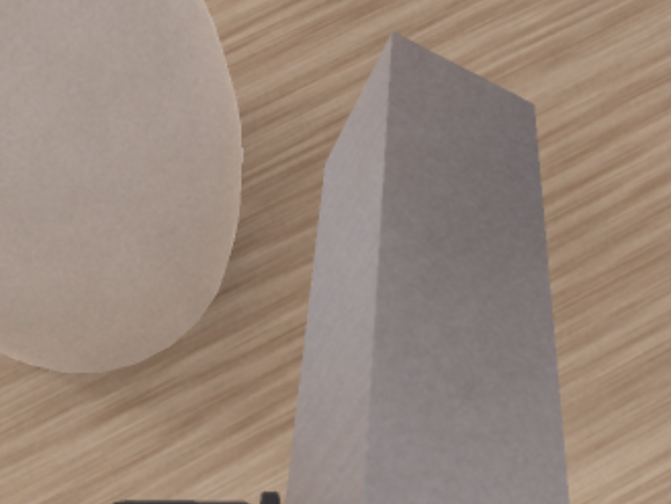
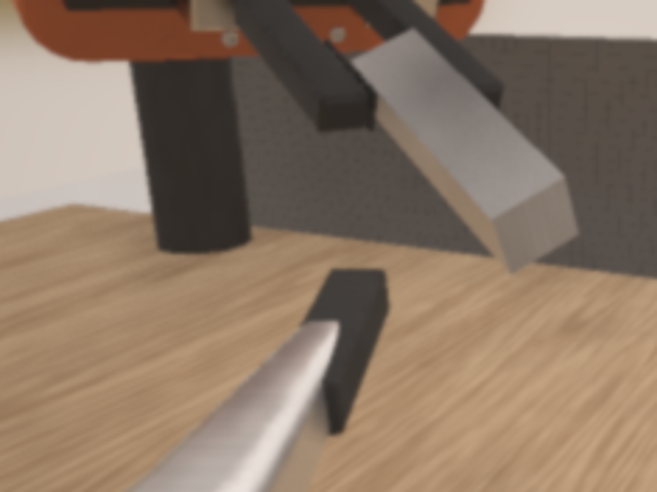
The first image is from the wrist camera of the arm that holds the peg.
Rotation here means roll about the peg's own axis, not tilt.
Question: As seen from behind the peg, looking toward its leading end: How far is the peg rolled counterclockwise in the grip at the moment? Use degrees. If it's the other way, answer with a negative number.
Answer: -27
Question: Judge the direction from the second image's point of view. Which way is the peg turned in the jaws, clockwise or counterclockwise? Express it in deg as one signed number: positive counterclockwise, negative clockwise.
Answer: 27
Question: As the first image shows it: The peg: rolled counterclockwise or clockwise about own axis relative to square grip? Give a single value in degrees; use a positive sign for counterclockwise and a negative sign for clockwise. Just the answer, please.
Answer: -27
